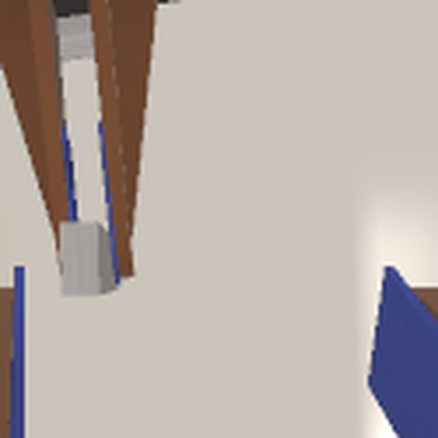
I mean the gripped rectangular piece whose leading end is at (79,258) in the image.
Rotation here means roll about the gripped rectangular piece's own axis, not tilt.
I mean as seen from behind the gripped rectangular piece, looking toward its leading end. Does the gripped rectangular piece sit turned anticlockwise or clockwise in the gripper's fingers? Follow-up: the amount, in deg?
anticlockwise, 5 degrees
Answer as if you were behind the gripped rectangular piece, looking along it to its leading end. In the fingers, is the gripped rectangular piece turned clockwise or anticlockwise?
anticlockwise
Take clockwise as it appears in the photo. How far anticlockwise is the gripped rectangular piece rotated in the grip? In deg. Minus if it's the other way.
-5
